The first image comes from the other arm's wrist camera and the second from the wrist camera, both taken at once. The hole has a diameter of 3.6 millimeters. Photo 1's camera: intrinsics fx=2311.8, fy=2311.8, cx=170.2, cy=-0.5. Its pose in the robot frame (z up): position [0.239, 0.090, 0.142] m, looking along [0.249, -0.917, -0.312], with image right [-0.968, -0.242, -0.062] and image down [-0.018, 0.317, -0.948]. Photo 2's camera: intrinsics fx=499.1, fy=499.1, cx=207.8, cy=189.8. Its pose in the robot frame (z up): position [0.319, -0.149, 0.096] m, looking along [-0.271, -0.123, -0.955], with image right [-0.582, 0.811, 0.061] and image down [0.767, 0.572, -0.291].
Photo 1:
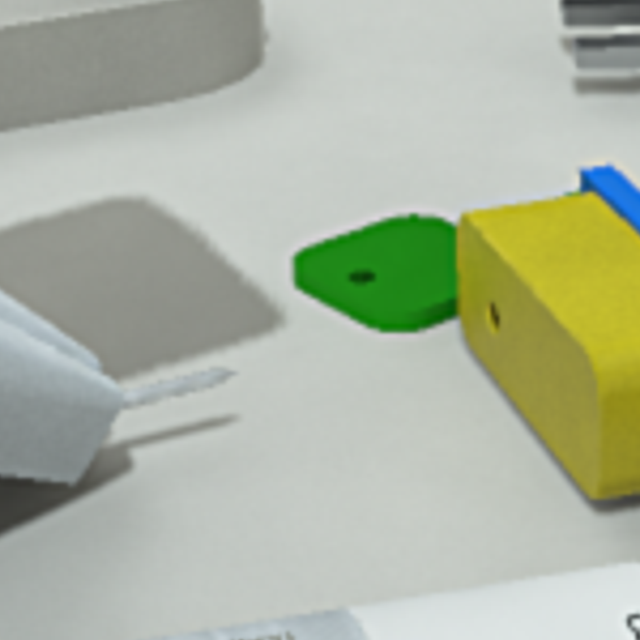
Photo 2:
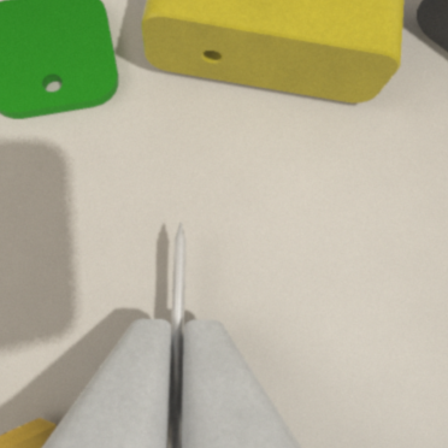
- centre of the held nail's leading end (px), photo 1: (238, 371)
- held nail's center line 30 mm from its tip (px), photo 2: (175, 402)
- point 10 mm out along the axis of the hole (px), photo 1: (417, 330)
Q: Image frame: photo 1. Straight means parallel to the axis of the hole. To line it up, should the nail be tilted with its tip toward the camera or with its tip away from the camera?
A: Tilt it 7° with its tip toward the camera.
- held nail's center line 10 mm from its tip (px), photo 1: (163, 390)
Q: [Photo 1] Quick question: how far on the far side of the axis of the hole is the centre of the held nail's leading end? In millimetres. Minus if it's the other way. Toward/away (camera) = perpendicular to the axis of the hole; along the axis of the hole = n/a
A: 1.3
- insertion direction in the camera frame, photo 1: [0.97, -0.13, 0.19]
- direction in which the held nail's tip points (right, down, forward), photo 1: [0.93, -0.18, 0.32]
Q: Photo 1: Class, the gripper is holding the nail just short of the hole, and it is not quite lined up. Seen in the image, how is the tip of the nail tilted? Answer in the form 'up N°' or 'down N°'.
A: up 5°
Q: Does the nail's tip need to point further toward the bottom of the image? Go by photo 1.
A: Yes
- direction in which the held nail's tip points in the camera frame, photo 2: [0.01, -0.96, 0.28]
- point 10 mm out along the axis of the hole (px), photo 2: (204, 102)
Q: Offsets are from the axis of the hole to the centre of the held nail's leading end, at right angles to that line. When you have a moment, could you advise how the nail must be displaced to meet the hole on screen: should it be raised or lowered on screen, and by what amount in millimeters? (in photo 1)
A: Raised, 1.6 mm
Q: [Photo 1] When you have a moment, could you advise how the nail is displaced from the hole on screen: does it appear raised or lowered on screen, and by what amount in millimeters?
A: Lowered, 1.6 mm
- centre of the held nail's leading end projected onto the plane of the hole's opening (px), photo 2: (209, 62)
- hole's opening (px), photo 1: (492, 318)
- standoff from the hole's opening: 33.2 mm
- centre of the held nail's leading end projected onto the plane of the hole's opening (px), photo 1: (492, 330)
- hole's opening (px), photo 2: (212, 57)
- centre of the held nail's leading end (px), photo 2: (180, 222)
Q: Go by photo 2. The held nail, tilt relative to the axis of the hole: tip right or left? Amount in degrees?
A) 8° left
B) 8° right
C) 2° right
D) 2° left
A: A
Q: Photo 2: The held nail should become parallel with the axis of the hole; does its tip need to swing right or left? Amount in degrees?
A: right, 8°
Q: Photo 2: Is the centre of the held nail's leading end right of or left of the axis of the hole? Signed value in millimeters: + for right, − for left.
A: -0.3
